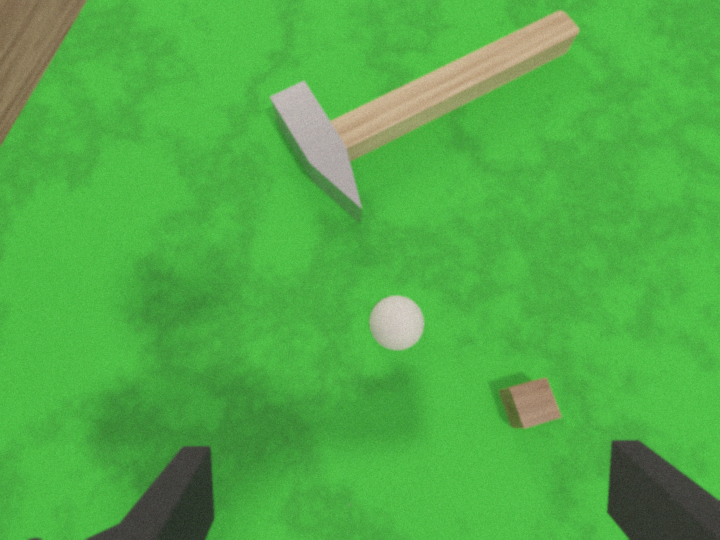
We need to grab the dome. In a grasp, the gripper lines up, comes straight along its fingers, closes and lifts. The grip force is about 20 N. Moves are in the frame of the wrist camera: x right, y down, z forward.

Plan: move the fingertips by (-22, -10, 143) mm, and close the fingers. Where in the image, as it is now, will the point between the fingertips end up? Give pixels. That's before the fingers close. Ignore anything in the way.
(345, 351)

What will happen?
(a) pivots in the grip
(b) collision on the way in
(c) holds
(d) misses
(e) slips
d

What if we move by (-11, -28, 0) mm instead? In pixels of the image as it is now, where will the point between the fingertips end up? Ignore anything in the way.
(372, 375)

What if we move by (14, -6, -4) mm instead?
(467, 463)

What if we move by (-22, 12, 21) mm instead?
(335, 489)
